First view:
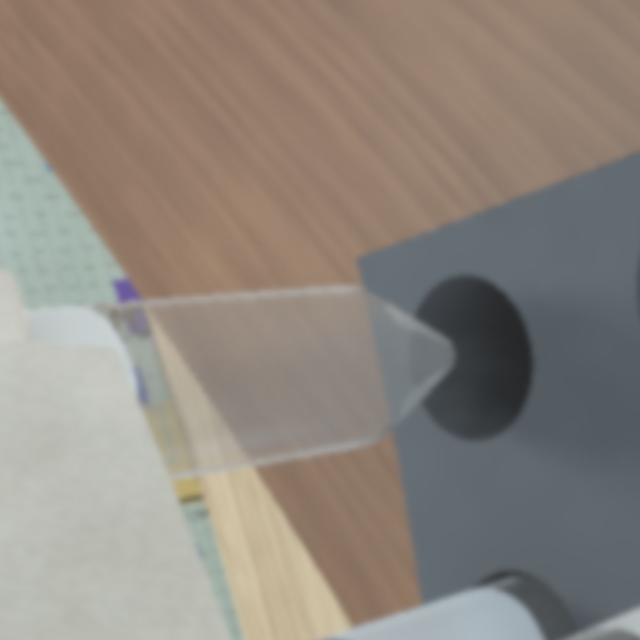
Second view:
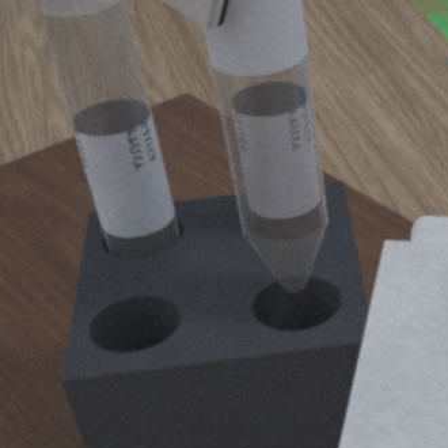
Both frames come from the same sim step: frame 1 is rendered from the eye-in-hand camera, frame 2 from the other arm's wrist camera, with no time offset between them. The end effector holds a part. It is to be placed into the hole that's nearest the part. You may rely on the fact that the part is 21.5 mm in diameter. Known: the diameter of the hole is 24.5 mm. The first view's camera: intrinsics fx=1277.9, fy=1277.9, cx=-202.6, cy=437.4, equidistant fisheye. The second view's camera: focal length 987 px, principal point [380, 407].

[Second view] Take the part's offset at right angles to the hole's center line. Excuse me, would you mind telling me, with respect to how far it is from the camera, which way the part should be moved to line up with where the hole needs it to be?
Farther from the camera
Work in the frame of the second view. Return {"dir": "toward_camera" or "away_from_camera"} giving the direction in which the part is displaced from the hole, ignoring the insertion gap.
{"dir": "toward_camera"}
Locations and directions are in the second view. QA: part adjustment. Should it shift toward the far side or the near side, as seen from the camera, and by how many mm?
Far side, 1 mm
